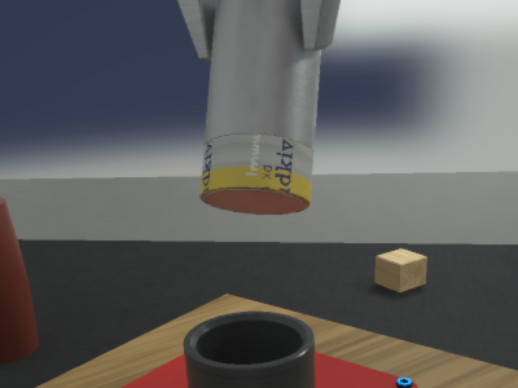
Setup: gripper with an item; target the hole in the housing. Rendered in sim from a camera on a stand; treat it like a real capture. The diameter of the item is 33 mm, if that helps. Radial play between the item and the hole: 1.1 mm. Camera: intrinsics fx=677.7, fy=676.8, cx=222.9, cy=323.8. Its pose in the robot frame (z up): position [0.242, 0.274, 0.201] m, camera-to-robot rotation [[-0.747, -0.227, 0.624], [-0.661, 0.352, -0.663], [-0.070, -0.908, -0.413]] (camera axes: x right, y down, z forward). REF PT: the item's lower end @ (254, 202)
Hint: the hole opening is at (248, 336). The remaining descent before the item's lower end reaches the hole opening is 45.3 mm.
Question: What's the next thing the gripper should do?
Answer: Swing the item's top 8 degrees left and 28 degrees to the near side, pivoting on its lower end. Shift the item 4 mm left and 2 mm to the far side. Then slide it straight in.

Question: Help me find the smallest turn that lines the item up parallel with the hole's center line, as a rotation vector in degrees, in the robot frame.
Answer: [-26, -12, 0]

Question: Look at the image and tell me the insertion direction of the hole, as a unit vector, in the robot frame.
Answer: [0.00, 0.00, -1.00]

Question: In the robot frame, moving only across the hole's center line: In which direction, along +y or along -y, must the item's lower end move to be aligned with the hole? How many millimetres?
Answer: +y, 1 mm

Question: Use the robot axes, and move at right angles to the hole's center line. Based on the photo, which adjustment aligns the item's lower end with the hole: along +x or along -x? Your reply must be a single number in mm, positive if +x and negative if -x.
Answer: 5

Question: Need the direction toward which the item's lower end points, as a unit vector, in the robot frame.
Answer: [-0.20, 0.44, -0.87]
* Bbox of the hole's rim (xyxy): [195, 315, 302, 361]
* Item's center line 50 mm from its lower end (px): (267, 40)
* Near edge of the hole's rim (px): (249, 361)
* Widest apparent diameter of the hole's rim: 106 px
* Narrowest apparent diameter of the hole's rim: 46 px
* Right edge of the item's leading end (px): (309, 206)
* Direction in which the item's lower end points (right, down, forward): [-0.08, 1.00, -0.06]
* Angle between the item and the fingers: 30 degrees
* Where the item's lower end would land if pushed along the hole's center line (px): (261, 338)
